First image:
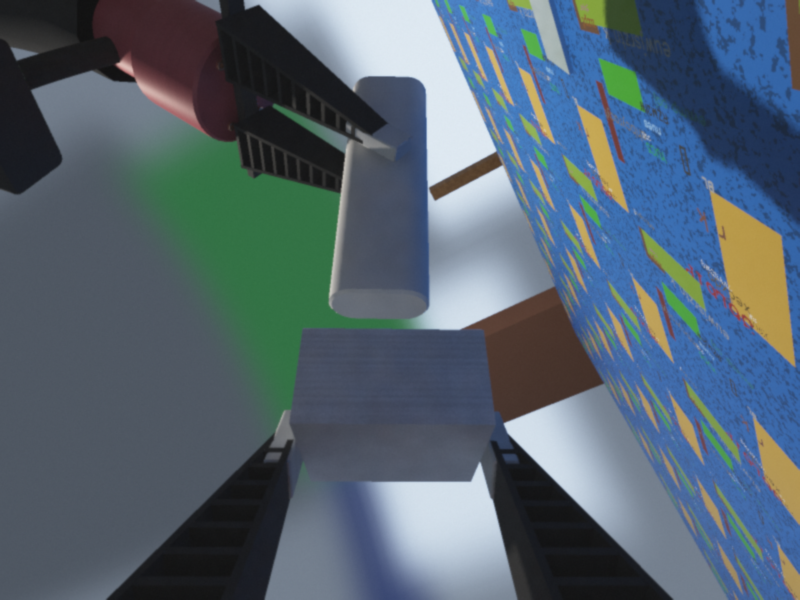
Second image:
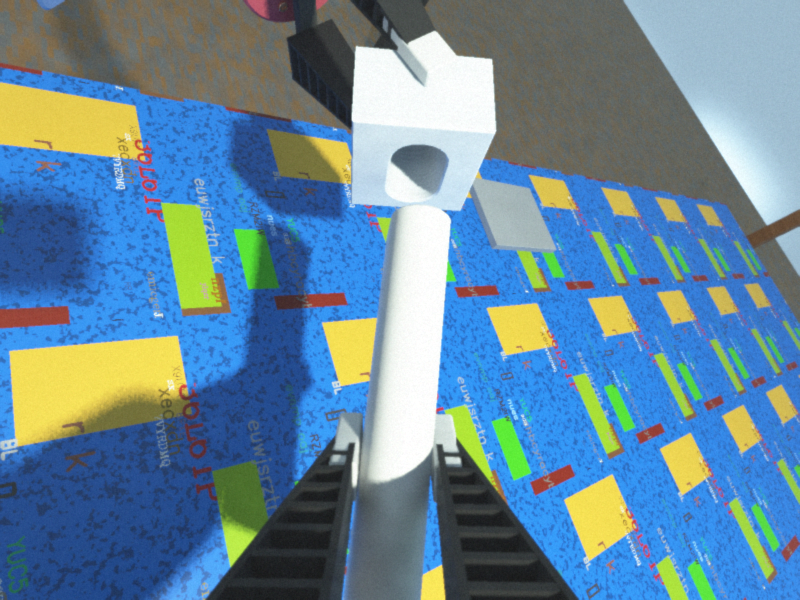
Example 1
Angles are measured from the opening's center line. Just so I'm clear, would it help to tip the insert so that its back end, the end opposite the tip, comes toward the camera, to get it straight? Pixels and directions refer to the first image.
No
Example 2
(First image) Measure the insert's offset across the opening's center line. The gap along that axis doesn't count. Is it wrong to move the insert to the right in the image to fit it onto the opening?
No
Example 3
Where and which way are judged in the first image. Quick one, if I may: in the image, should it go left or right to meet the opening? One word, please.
right
